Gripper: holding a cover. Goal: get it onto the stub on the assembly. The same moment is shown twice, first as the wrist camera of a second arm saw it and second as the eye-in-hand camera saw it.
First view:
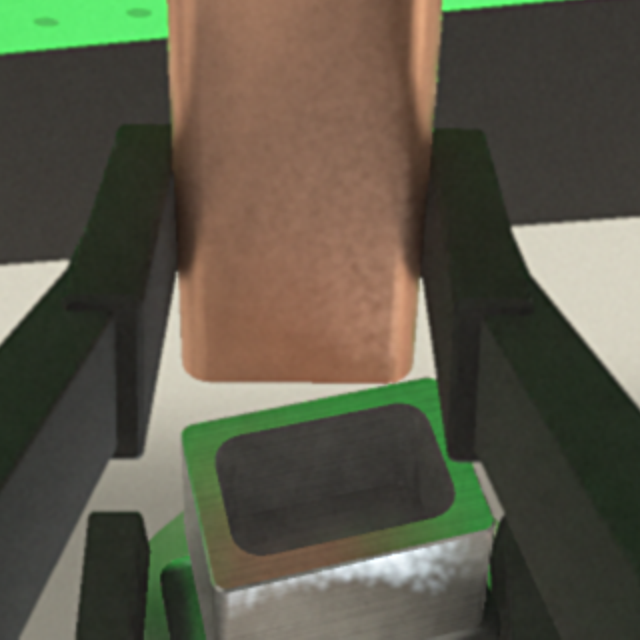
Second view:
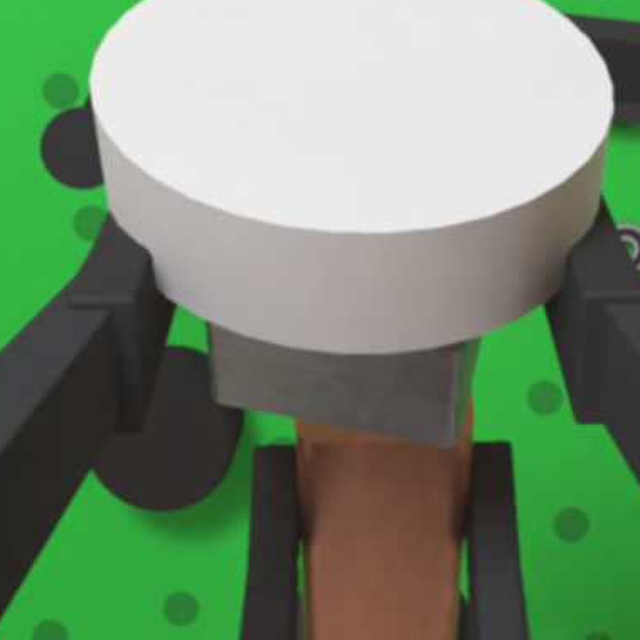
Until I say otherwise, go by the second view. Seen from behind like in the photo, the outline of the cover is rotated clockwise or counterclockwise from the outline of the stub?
clockwise
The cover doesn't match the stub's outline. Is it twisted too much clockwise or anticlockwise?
clockwise
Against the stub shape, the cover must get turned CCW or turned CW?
CCW
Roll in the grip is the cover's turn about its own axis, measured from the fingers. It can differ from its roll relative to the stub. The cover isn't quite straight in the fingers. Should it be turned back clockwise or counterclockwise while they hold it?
It should be turned back counterclockwise, 14 degrees.
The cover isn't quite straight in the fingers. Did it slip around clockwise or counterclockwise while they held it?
It slipped around clockwise, 14 degrees.
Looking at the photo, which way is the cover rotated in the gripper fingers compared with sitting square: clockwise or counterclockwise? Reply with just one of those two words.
clockwise
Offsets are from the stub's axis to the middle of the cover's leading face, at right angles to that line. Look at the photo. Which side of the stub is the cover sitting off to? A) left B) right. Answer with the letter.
A
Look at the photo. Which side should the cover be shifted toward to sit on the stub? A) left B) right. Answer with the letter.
B
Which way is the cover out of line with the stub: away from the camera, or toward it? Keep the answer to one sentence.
It is out of line toward the camera.
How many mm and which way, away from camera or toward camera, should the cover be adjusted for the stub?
7 mm away from the camera.
